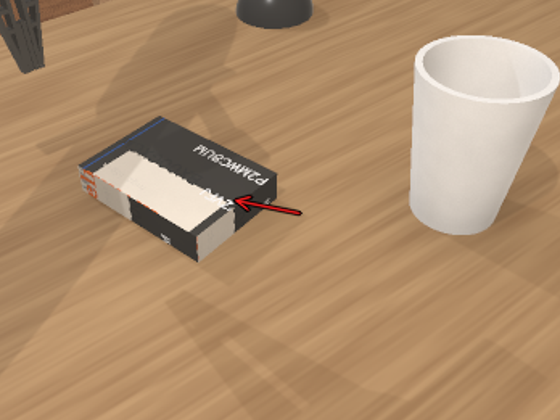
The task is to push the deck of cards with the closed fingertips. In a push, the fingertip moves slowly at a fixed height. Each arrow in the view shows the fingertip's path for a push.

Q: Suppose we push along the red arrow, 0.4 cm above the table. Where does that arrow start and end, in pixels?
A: From (299, 213) to (236, 200)

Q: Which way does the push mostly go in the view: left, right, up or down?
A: left

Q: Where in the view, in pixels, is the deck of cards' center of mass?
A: (176, 181)

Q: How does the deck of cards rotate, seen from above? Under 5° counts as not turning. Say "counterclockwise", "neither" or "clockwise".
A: neither
